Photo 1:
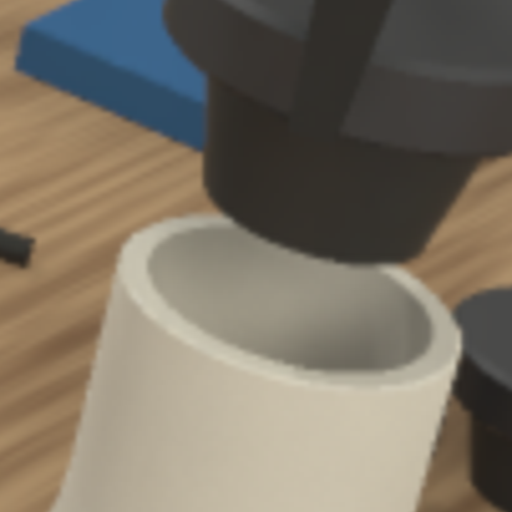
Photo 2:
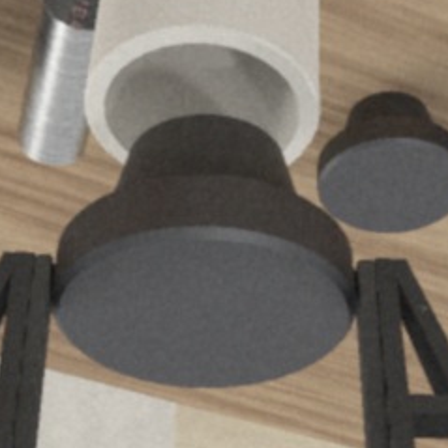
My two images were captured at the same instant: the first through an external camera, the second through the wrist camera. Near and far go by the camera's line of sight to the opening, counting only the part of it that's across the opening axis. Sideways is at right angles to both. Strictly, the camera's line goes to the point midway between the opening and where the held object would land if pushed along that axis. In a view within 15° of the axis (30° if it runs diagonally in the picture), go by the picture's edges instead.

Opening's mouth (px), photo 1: [289, 296]
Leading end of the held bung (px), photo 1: [313, 211]
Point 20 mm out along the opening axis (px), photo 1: [337, 113]
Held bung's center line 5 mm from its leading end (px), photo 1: [327, 164]
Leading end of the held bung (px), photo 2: [206, 166]
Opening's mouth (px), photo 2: [201, 115]
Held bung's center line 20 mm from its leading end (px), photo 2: [203, 293]
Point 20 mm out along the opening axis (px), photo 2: [192, 230]
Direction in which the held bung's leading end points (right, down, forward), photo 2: [0.02, -0.83, 0.56]
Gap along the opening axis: 9 mm
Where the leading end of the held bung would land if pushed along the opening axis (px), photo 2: [209, 116]
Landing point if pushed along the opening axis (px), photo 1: [292, 292]
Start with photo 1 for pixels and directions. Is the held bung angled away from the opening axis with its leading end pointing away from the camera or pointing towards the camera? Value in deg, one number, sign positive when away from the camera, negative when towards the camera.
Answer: -2
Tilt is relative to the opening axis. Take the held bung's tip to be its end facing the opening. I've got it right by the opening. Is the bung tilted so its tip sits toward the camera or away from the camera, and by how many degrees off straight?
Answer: Tip toward the camera, 2°
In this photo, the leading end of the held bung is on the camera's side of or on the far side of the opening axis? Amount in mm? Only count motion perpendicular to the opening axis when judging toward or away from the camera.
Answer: Far side, 1 mm
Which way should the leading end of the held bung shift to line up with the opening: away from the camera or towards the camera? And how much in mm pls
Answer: Towards, 1 mm
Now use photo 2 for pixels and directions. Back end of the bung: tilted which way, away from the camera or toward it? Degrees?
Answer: Away from the camera, 2°
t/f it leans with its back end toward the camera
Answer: false
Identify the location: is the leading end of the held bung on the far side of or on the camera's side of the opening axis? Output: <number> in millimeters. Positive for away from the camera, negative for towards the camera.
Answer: 0
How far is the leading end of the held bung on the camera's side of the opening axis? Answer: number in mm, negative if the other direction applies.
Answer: 0
